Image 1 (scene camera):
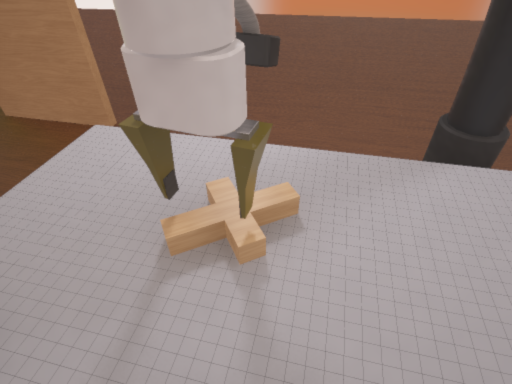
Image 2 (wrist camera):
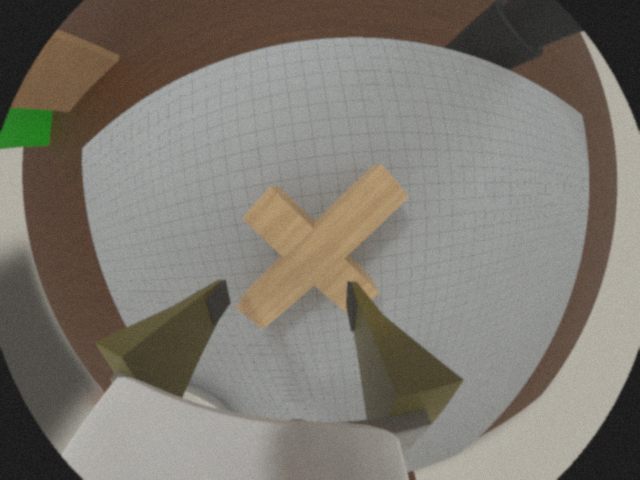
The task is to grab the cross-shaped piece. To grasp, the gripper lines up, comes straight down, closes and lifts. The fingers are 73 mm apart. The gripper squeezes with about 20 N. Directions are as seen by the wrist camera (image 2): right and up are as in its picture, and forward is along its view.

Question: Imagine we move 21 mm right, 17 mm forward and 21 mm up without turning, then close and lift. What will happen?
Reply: It's held firmly, and lifts cleanly.

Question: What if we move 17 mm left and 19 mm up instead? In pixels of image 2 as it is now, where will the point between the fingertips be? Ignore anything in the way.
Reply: (255, 261)

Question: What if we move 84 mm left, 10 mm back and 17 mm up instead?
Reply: (161, 262)
